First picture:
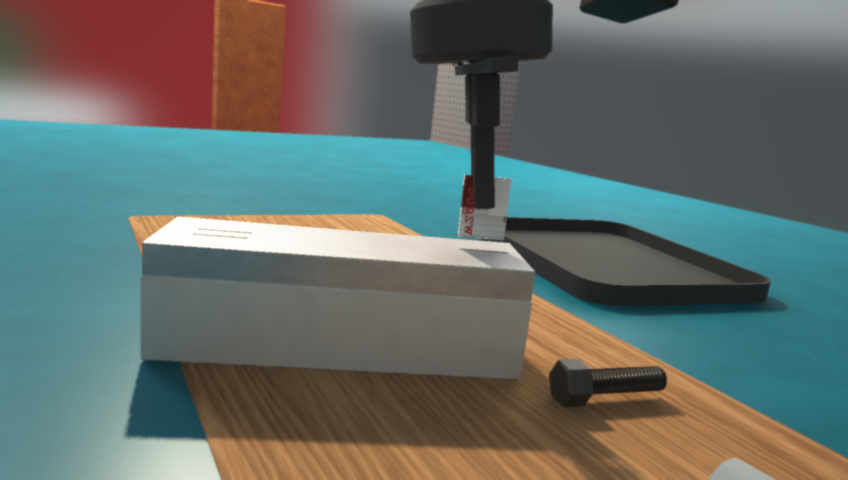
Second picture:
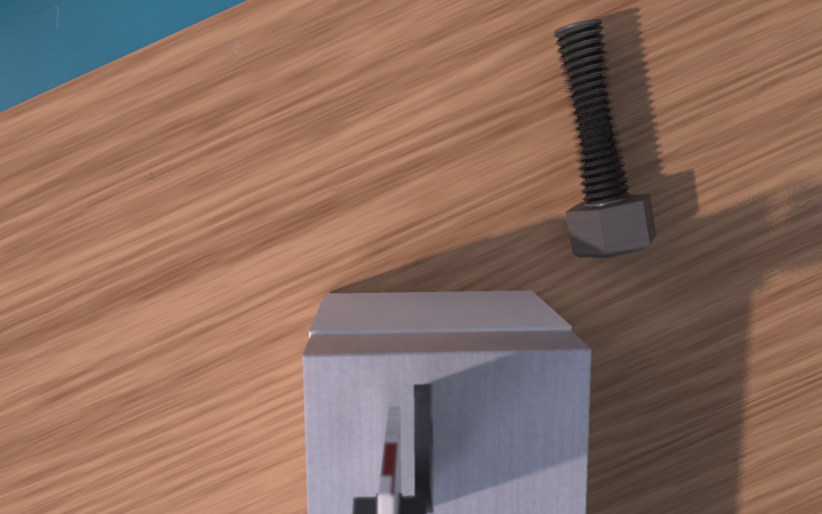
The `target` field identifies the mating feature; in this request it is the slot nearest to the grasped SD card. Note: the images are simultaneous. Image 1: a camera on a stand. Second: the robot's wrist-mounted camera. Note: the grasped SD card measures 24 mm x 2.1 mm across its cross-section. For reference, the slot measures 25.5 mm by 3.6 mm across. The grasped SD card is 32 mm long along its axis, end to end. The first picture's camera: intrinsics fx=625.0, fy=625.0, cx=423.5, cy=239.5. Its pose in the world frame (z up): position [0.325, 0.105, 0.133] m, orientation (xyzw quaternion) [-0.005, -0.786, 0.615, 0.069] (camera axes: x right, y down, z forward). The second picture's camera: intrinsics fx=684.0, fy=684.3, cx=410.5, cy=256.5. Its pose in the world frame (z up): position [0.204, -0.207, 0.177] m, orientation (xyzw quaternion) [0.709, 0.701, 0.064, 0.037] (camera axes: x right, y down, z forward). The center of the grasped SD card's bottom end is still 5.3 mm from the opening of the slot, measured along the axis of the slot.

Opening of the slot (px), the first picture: [484, 251]
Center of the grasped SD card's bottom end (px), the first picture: [480, 238]
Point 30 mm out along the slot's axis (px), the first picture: [491, 193]
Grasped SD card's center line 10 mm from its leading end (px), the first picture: [482, 219]
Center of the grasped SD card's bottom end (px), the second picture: [395, 470]
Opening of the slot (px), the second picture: [423, 449]
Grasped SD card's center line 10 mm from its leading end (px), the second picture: [393, 497]
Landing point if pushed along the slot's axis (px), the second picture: [394, 457]
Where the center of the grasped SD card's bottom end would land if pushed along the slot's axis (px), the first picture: [479, 248]

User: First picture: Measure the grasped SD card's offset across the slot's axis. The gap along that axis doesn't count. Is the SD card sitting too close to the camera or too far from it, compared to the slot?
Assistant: Too far

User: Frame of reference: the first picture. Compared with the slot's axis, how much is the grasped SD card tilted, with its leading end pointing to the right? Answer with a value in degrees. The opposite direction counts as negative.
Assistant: 1

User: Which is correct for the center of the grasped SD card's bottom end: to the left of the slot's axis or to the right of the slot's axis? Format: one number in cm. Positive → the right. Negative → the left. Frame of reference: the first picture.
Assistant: -0.25

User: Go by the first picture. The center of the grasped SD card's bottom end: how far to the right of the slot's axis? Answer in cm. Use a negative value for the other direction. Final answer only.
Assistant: -0.25
